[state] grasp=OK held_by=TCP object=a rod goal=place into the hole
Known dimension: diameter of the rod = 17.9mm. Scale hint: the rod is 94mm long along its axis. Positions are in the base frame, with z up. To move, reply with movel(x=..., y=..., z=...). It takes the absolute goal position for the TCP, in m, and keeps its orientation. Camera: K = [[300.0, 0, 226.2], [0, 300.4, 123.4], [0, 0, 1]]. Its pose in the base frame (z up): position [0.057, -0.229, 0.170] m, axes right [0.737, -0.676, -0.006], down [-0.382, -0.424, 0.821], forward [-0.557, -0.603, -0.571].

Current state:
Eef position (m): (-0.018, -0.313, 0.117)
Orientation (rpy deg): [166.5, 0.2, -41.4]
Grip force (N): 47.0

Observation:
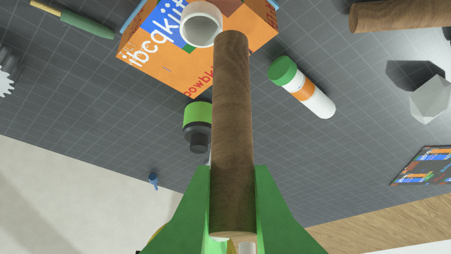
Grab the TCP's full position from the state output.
(-0.018, -0.313, 0.117)

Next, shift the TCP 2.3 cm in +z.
movel(x=-0.018, y=-0.313, z=0.140)
